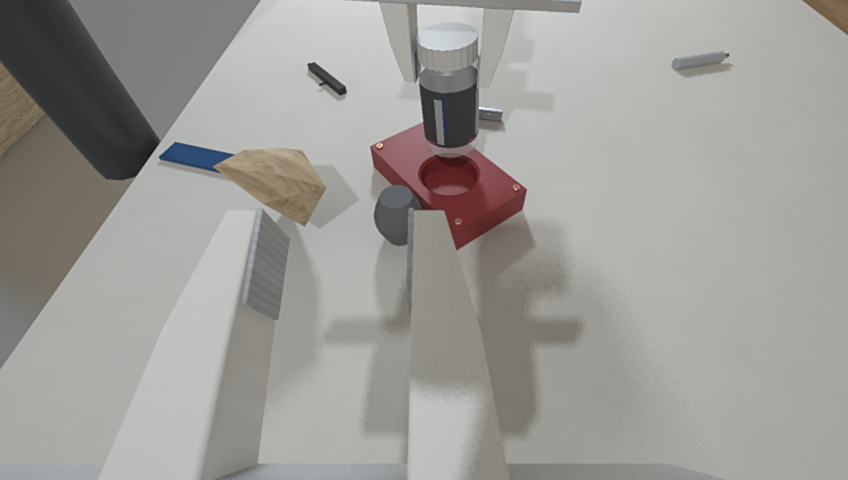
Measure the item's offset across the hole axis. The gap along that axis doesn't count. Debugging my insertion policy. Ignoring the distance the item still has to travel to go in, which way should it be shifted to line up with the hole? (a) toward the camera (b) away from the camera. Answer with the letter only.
a
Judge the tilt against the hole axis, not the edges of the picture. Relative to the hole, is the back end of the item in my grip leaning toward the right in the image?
No
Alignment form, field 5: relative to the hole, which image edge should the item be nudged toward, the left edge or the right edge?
Left edge
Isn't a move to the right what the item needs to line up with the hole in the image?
No
